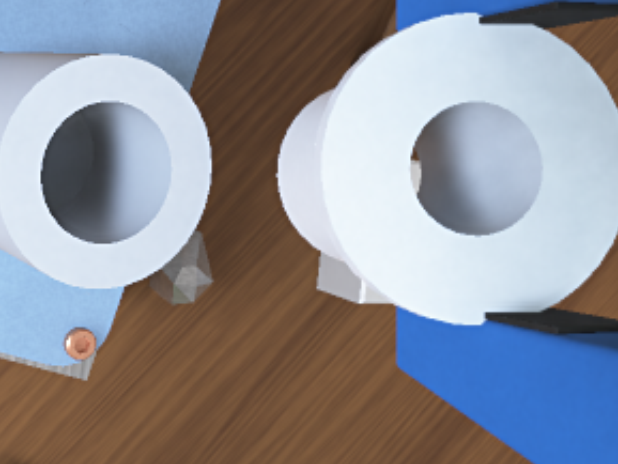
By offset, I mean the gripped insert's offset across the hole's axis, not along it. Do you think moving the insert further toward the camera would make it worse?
No
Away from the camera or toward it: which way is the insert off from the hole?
away
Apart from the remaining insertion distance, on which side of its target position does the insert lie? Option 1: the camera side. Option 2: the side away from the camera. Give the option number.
2
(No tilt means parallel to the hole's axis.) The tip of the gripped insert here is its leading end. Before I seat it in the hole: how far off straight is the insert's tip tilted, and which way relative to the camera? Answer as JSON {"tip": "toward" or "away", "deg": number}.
{"tip": "away", "deg": 18}
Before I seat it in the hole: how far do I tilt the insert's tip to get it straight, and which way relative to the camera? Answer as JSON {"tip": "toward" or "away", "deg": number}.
{"tip": "toward", "deg": 18}
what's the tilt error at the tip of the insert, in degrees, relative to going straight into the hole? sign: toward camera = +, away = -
-18°
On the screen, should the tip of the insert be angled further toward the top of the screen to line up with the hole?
Yes
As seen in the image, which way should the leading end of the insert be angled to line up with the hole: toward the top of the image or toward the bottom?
top
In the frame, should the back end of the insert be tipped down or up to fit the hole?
down
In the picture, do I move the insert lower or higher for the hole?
Move it lower in the picture.
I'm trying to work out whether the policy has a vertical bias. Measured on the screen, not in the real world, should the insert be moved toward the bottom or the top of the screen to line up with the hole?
Bottom
